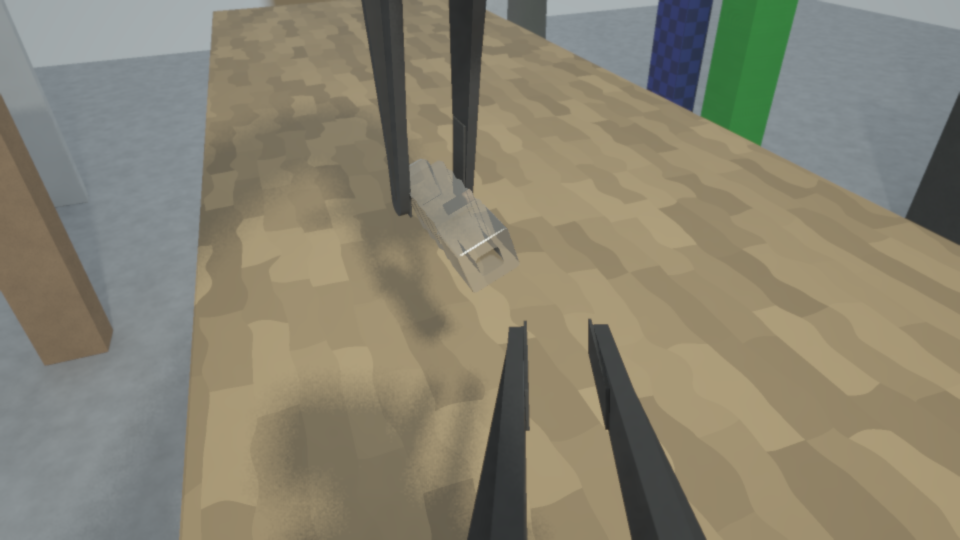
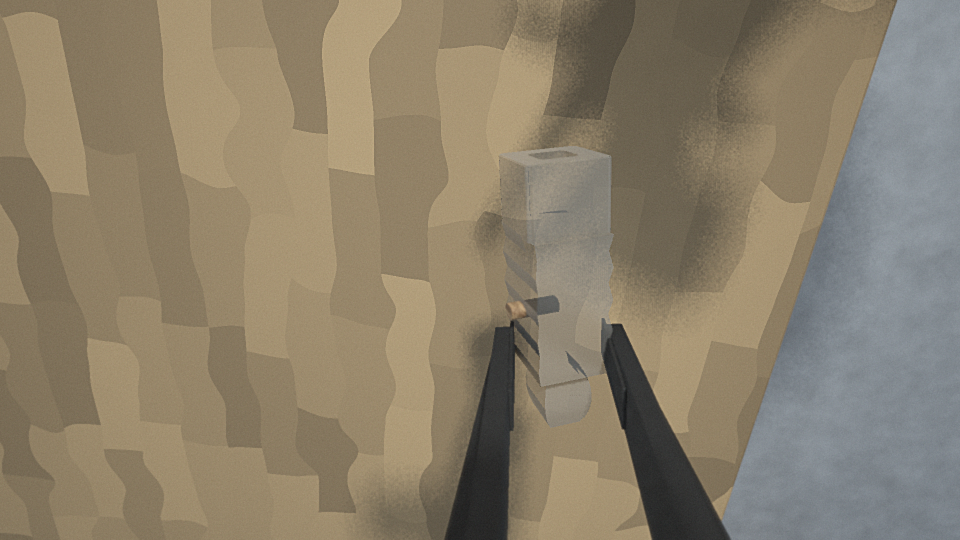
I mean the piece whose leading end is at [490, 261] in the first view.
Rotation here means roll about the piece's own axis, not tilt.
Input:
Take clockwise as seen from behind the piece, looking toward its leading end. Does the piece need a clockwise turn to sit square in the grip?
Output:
No

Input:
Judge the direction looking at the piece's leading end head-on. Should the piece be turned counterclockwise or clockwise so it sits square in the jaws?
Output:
Clockwise

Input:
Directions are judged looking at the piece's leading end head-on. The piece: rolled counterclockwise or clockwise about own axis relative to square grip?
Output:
Counterclockwise
